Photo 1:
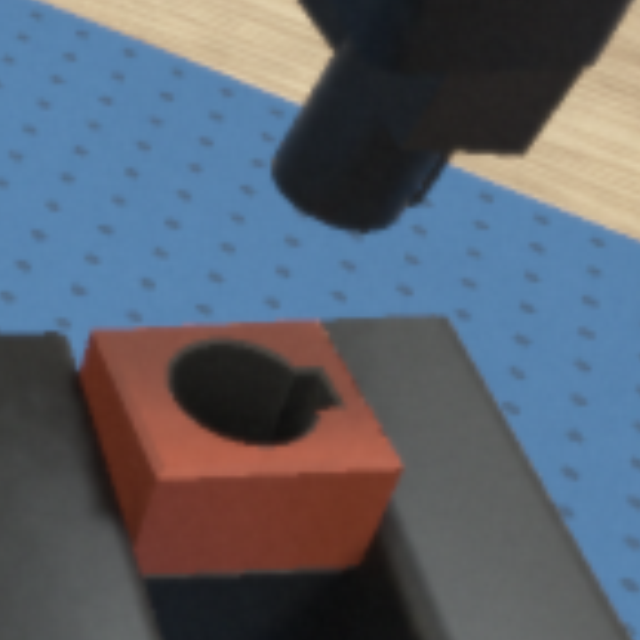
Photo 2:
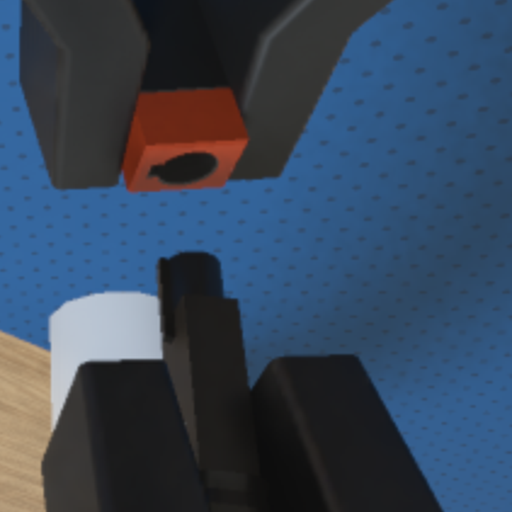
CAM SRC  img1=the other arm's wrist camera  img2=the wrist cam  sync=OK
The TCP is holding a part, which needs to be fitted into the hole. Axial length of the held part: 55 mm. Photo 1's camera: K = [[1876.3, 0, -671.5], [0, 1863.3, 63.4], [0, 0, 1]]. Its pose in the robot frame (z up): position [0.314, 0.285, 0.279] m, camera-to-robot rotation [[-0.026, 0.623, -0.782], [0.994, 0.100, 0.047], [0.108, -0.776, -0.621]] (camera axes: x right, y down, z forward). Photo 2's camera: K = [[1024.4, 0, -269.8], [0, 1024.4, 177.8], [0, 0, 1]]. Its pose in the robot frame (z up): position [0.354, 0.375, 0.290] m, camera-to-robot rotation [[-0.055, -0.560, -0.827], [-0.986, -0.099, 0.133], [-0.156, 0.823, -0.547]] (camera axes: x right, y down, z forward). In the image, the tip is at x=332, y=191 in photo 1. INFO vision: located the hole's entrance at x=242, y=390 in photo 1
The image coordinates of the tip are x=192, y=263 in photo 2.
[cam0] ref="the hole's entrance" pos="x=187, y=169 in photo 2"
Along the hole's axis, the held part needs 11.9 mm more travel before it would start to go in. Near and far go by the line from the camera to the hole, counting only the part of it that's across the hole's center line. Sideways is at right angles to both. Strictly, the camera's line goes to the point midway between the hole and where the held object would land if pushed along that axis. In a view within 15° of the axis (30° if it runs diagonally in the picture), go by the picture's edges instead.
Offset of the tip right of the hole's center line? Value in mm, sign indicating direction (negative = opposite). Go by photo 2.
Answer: -2.5

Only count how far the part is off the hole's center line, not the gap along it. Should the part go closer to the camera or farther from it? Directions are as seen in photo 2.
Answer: Closer

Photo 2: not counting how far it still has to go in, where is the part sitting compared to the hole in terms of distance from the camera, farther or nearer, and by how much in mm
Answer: farther, 0.9 mm

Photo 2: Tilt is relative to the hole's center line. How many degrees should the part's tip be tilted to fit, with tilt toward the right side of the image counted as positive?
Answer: -9°

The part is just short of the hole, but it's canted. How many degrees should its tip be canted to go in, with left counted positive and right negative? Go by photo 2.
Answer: +9°

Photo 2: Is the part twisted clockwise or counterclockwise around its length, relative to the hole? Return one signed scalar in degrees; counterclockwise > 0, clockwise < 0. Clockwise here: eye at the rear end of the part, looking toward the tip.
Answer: 1
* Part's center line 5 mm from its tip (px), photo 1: x=382, y=110
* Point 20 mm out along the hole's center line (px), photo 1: x=357, y=85
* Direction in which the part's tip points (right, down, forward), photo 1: [-0.11, 0.77, 0.63]
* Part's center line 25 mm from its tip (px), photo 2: x=213, y=474
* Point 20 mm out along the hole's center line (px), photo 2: x=234, y=318
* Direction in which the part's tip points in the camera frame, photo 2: [0.16, -0.82, 0.55]
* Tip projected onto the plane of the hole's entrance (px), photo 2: x=166, y=178
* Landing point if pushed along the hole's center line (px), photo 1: x=267, y=361
